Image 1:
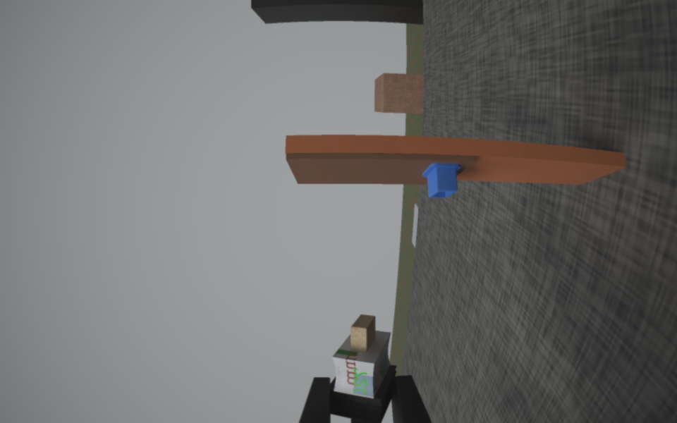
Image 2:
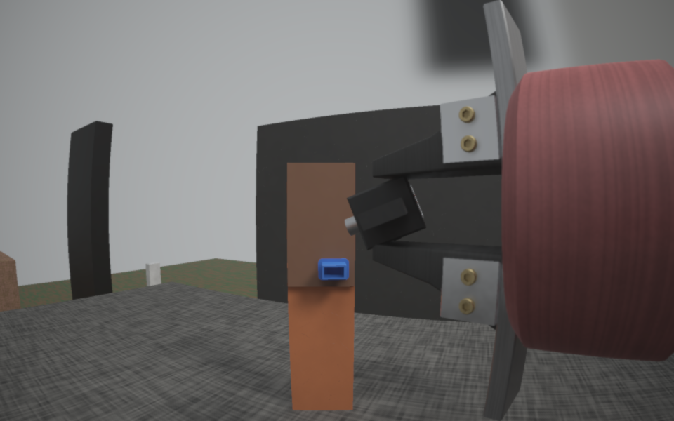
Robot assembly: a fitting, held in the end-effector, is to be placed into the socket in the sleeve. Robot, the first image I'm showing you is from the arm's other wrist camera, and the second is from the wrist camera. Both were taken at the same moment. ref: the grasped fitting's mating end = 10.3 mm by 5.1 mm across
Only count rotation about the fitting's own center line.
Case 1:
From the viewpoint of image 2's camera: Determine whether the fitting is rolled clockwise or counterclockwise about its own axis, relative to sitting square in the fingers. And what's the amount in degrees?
21° counterclockwise
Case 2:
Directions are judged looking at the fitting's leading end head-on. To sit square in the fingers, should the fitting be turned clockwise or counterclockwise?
Counterclockwise
